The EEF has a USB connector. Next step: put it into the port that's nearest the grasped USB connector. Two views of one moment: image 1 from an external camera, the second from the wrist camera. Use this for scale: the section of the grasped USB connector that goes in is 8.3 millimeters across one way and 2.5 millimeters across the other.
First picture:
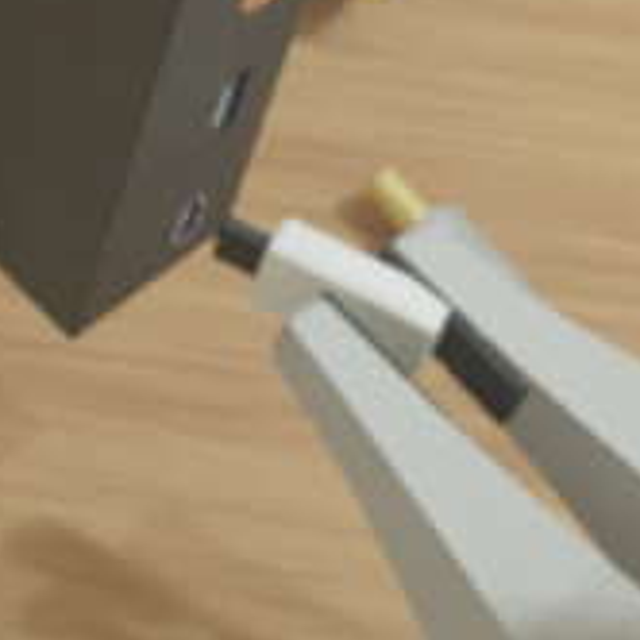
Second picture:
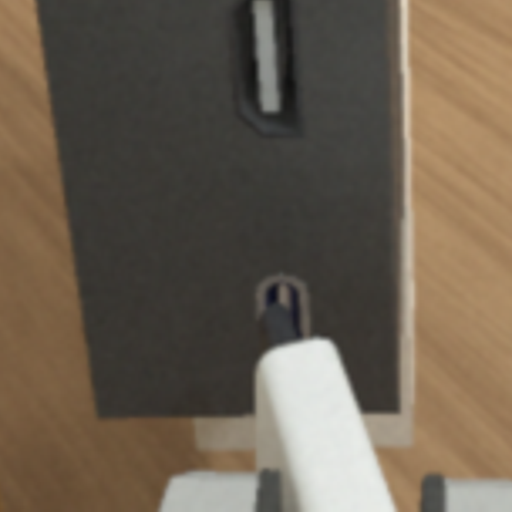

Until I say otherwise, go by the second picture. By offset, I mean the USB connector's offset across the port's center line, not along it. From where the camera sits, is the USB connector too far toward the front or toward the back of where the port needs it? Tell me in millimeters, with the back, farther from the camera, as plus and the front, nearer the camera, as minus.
-3.1 mm
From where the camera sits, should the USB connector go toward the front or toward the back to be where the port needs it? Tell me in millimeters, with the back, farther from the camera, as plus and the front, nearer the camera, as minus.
+3.1 mm
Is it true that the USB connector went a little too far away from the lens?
No
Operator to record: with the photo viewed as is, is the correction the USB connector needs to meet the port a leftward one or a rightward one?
Rightward
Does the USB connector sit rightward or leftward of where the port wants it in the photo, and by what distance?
Leftward, 0.8 mm
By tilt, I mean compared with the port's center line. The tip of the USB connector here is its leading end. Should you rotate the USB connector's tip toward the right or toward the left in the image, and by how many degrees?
Toward the right, 20°
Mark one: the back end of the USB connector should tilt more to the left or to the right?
left
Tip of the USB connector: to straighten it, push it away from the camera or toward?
Toward
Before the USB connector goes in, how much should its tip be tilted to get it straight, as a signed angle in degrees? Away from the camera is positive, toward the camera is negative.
-4°
